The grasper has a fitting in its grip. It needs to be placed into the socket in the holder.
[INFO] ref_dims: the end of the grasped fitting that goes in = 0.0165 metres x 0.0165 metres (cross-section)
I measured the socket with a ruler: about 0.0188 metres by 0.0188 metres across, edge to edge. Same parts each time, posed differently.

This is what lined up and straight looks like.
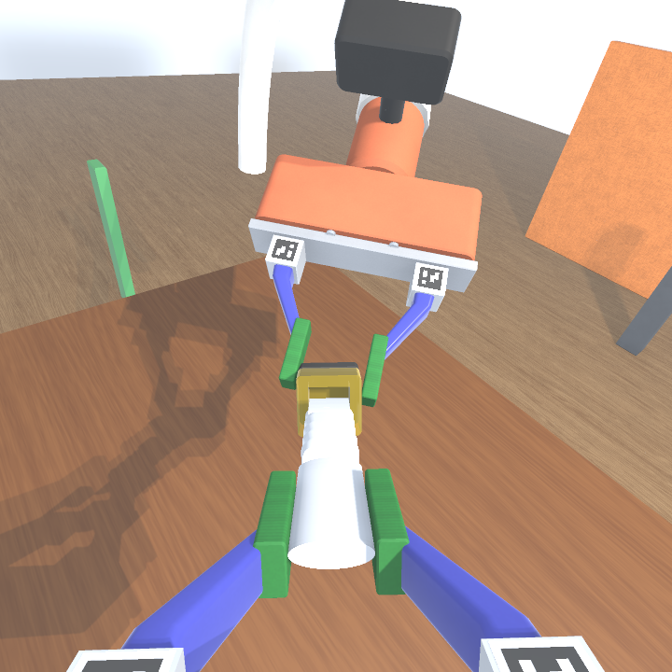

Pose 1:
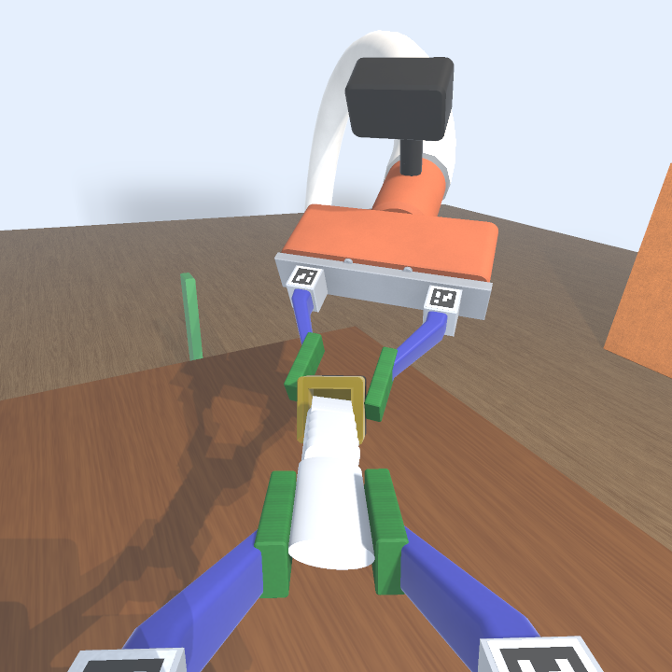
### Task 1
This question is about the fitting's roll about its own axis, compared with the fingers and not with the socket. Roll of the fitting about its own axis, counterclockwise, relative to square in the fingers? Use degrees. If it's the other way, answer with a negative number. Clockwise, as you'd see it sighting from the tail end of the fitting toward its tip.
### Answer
-9
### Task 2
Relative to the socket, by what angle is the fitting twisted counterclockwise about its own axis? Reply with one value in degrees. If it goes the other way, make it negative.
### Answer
-9
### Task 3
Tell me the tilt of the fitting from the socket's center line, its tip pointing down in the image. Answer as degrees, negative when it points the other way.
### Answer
-15
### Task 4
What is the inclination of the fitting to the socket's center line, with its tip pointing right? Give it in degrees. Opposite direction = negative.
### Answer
-9
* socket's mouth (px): (329, 410)

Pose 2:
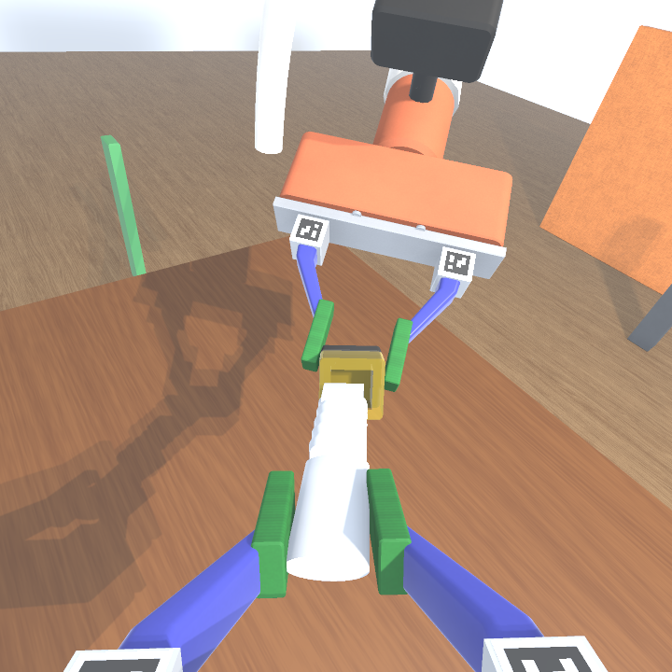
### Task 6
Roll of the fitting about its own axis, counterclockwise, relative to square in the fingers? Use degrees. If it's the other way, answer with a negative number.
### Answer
0
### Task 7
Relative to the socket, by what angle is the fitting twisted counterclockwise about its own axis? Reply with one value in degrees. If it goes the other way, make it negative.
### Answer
2
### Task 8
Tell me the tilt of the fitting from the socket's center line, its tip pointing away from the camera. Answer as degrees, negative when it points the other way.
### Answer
-6
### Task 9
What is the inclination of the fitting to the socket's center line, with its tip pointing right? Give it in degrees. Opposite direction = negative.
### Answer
4
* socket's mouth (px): (351, 389)

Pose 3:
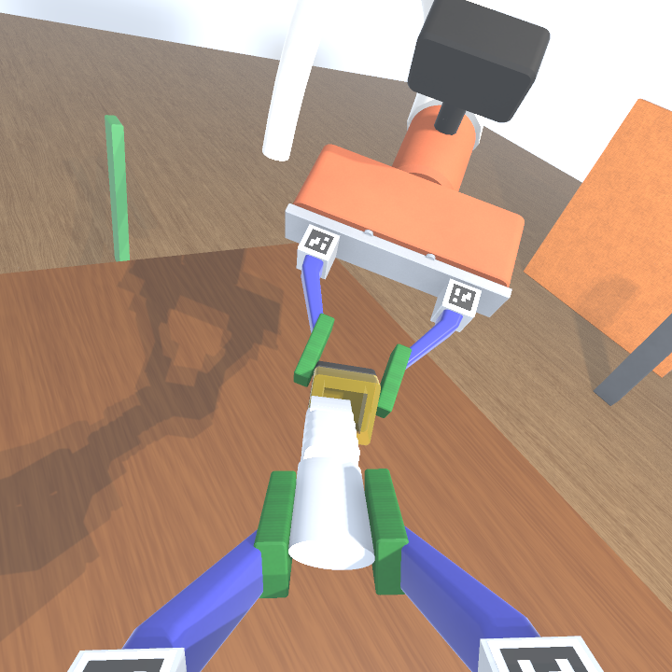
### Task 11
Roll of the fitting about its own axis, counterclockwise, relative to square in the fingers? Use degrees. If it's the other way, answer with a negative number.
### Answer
-9
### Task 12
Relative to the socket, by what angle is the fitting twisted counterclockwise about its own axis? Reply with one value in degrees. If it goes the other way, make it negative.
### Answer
2
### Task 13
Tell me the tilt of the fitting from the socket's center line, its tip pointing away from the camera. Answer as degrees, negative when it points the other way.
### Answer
0
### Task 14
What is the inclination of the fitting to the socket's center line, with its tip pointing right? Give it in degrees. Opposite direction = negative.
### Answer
0
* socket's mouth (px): (342, 410)

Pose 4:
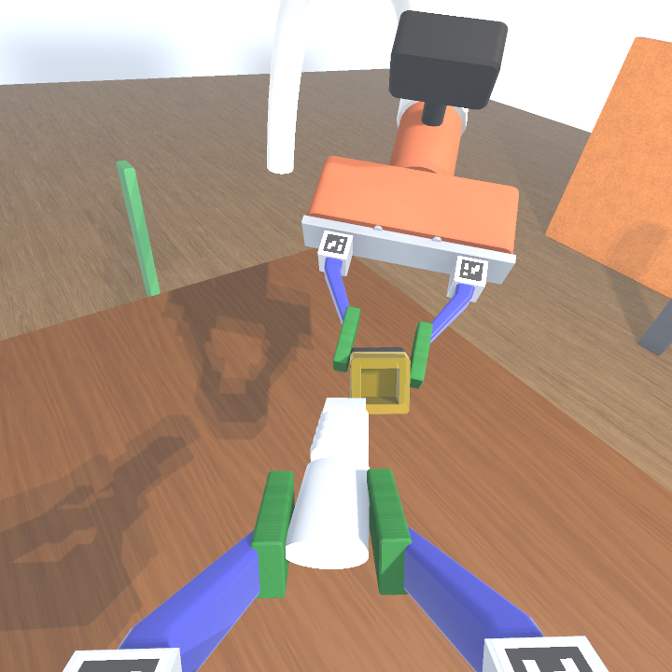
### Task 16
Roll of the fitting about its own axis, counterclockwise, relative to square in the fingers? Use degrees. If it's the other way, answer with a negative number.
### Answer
0
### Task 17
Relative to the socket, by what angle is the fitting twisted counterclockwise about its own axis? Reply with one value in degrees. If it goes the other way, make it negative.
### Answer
0
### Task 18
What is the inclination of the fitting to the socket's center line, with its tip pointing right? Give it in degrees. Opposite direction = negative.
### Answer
4
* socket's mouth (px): (380, 386)

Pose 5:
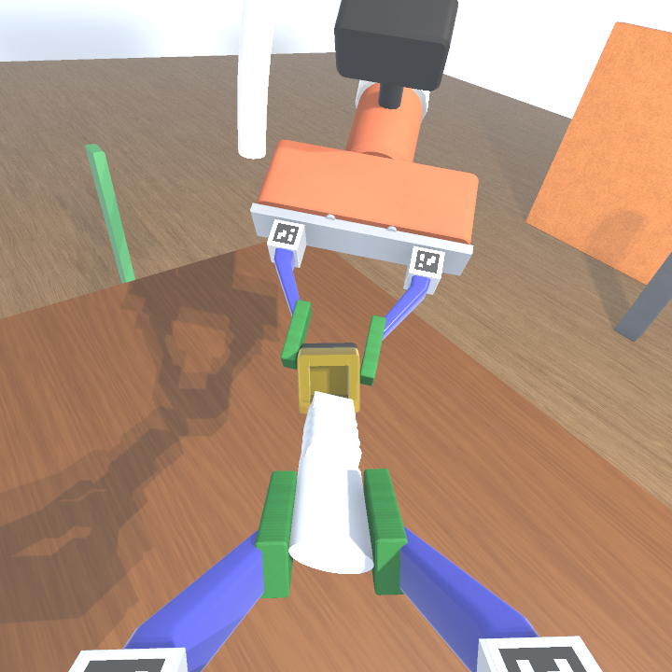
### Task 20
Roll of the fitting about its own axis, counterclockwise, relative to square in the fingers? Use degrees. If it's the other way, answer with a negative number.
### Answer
-15
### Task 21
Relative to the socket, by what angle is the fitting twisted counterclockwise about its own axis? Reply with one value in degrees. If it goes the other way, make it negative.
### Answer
-15
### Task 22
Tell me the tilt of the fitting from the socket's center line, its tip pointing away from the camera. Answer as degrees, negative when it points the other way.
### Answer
0
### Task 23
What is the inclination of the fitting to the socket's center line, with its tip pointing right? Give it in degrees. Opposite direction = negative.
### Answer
0
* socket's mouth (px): (329, 384)

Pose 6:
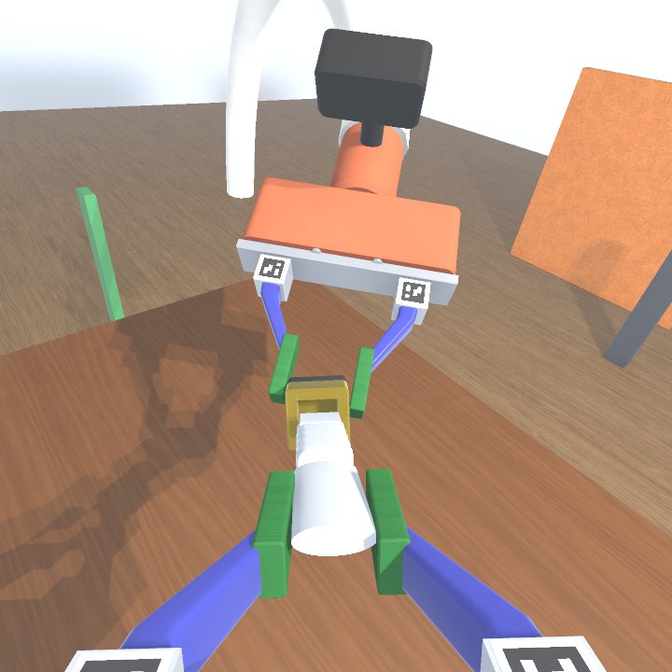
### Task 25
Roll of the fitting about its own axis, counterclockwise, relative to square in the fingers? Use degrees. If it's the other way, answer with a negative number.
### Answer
0
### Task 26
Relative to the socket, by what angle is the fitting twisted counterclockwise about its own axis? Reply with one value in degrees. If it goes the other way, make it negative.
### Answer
-1
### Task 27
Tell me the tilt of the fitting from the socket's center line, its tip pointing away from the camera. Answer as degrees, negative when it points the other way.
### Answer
4
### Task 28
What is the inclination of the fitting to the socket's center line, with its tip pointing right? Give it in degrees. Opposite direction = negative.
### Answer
-2
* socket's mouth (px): (318, 419)

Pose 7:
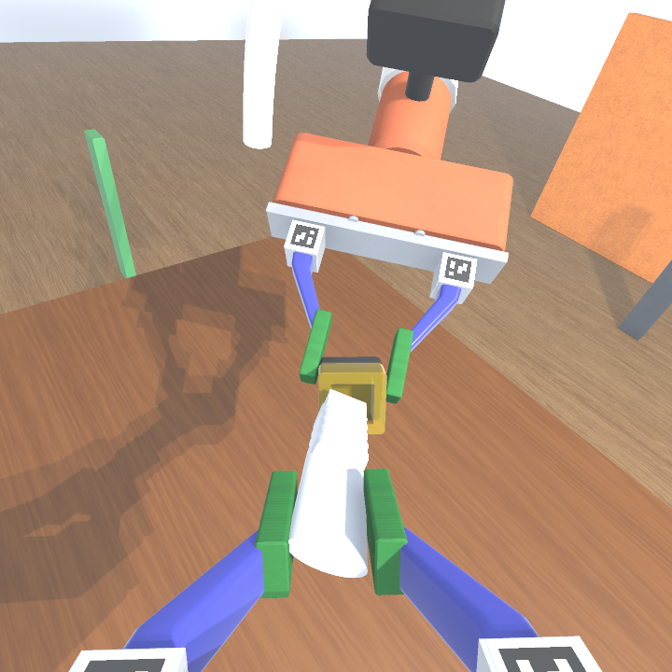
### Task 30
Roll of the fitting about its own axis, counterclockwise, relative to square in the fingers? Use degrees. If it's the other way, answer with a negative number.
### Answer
-23
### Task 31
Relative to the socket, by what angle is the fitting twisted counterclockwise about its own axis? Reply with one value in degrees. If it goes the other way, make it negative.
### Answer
-22
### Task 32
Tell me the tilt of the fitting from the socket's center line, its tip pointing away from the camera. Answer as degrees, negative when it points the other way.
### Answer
2
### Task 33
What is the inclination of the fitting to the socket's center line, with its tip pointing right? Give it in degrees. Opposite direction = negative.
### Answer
4
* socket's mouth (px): (352, 404)
